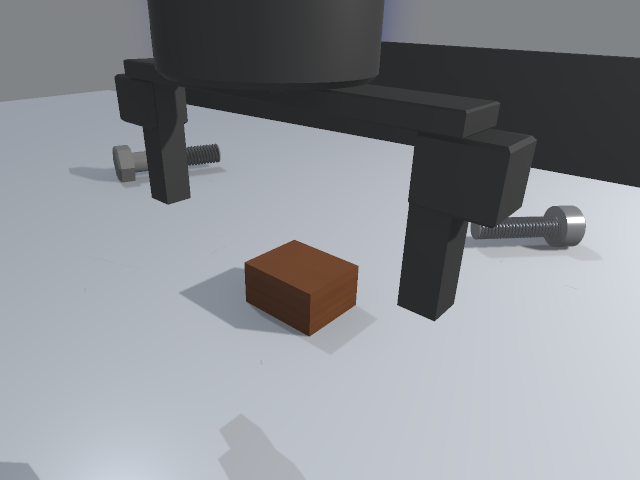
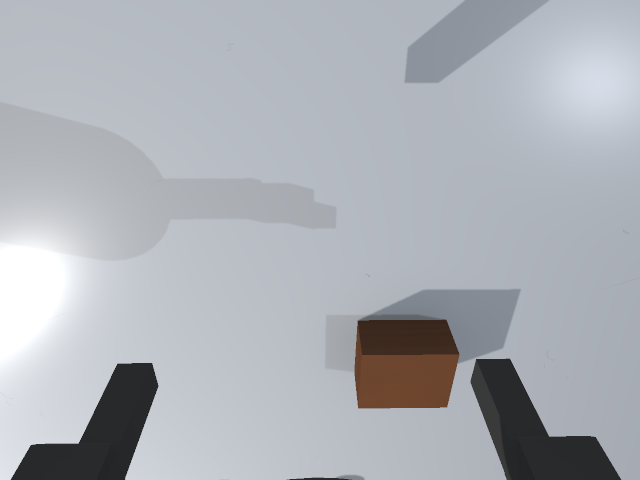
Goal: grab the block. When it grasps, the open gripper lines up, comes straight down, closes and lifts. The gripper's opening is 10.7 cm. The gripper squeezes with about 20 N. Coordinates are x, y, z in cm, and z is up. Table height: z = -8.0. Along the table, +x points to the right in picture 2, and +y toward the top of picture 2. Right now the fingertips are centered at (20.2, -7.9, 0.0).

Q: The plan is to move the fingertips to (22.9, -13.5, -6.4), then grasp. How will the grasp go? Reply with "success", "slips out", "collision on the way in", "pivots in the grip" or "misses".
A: success

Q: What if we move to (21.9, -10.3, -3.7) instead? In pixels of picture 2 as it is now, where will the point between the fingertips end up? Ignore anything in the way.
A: (352, 343)

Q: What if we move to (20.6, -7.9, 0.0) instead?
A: (328, 372)

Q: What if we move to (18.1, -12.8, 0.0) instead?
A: (261, 459)

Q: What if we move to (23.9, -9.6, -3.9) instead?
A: (400, 328)
